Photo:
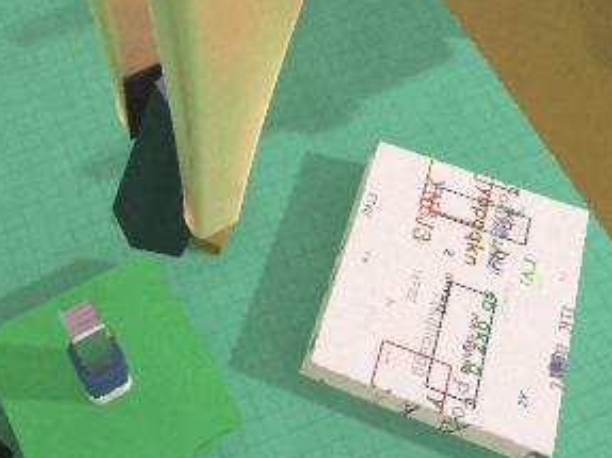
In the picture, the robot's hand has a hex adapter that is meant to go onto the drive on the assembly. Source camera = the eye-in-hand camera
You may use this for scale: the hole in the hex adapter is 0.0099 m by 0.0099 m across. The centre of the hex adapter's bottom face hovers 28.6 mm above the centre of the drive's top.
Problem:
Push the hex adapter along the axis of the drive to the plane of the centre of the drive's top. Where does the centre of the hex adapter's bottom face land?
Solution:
(159, 261)
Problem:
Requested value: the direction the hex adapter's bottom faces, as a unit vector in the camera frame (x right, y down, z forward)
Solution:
[-0.27, 0.62, 0.74]
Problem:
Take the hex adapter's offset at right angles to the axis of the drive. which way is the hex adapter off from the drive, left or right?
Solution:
right
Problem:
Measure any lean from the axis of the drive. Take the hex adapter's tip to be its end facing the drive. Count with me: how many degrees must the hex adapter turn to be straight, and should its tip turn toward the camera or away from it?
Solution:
9 degrees, away from the camera.
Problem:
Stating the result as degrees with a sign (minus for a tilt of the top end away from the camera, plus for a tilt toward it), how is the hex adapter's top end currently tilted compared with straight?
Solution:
-9°
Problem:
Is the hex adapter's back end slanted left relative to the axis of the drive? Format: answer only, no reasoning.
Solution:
no
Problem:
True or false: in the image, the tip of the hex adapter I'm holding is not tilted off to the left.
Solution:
False
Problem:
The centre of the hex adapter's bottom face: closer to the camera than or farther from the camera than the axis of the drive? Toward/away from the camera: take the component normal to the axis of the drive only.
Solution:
farther
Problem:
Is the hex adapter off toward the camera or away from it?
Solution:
away
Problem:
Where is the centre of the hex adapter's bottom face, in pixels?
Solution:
(158, 219)
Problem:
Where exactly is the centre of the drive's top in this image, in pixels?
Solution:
(80, 318)
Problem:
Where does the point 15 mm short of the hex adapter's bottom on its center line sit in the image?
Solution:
(175, 179)
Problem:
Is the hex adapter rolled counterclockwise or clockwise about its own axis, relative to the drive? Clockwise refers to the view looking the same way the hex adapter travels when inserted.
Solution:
counterclockwise
